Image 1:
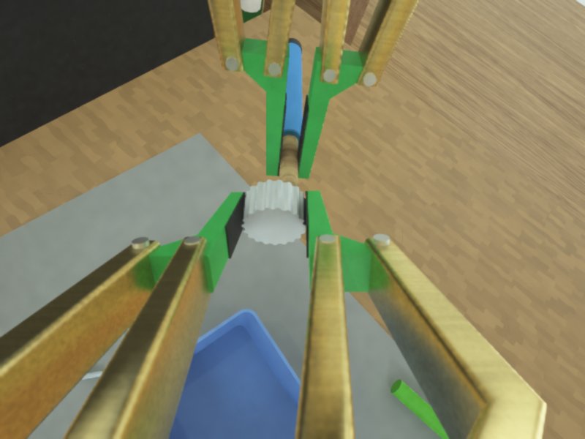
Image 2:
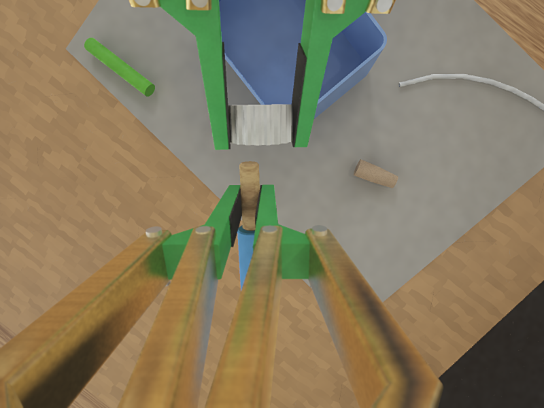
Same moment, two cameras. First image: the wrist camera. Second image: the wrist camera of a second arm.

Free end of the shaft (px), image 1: [288, 185]
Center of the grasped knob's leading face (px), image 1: [275, 200]
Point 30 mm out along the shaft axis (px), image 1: [287, 240]
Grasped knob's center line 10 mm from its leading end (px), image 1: [274, 218]
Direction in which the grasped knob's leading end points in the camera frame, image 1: [0.01, -0.81, 0.59]
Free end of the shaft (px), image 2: [249, 162]
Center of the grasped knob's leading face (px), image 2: [261, 141]
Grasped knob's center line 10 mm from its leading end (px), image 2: [260, 116]
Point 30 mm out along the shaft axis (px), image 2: [246, 89]
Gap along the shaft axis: 9.2 mm
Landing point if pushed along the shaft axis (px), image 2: [262, 162]
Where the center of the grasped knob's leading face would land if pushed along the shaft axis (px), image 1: [276, 185]

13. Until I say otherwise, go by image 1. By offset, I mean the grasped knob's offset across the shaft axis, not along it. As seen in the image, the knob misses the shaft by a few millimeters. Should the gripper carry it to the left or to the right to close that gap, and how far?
To the right, 5.7 mm

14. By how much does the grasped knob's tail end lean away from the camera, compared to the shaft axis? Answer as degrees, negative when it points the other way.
0.0
